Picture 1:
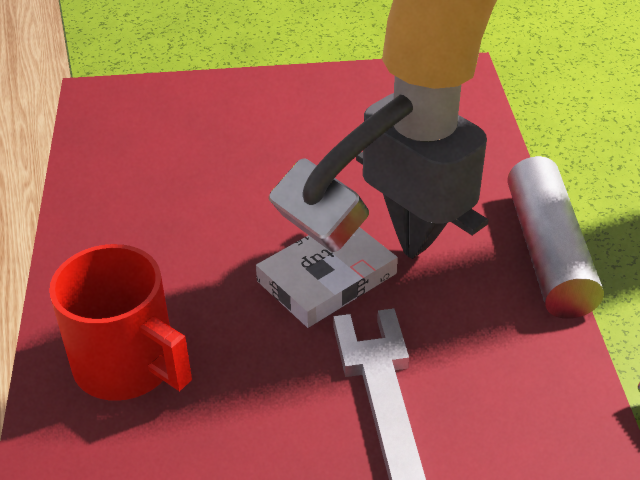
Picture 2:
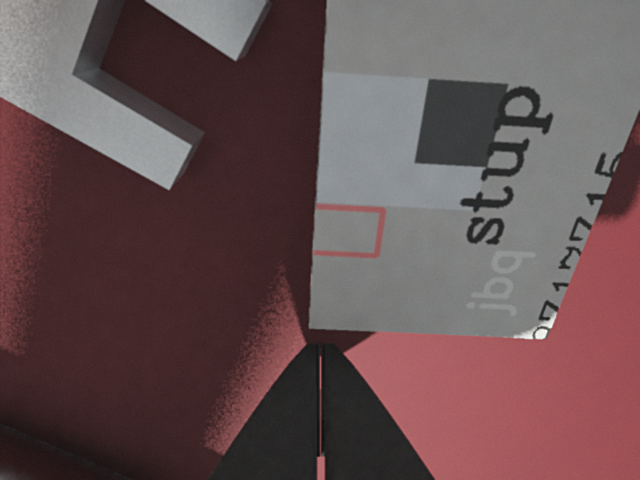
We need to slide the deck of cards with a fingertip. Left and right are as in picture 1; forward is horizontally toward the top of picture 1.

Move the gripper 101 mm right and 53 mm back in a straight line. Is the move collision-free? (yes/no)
no
